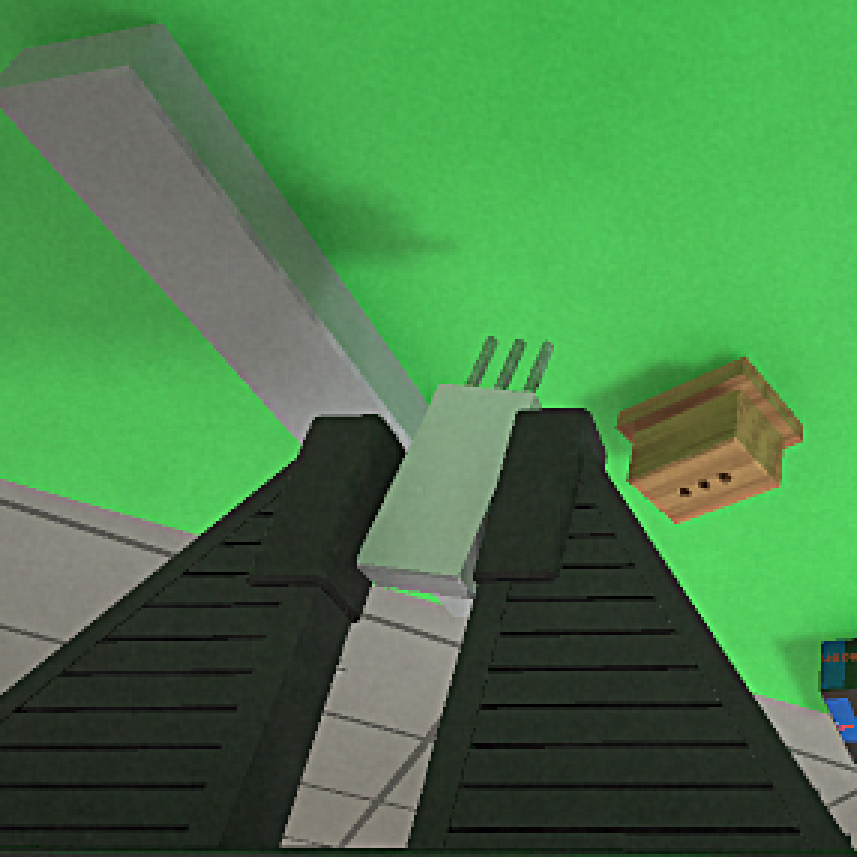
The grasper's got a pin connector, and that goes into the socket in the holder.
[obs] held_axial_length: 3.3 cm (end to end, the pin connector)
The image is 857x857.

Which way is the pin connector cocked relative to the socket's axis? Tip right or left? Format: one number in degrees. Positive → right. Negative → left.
7.3
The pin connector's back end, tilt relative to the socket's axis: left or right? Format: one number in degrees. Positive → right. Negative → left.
-7.3
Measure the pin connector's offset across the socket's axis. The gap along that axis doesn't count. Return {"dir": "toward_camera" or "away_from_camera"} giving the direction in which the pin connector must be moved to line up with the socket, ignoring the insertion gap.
{"dir": "away_from_camera"}
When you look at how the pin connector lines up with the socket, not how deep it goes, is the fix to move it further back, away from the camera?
Yes
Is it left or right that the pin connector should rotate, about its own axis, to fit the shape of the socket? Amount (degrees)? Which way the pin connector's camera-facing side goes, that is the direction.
26.1 deg left
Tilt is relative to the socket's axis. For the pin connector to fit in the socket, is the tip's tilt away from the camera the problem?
No
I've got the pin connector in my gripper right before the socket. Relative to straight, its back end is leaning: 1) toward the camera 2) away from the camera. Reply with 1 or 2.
2
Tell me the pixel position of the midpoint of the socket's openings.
(703, 485)
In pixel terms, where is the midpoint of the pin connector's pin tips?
(521, 342)
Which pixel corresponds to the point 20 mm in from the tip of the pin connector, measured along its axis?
(459, 481)
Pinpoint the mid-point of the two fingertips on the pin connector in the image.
(463, 436)
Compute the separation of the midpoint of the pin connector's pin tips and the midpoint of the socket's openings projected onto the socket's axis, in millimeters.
2
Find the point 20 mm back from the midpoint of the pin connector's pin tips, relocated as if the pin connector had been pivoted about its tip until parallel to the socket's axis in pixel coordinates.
(484, 473)
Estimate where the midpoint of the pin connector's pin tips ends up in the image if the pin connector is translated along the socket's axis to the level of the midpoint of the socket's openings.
(523, 332)
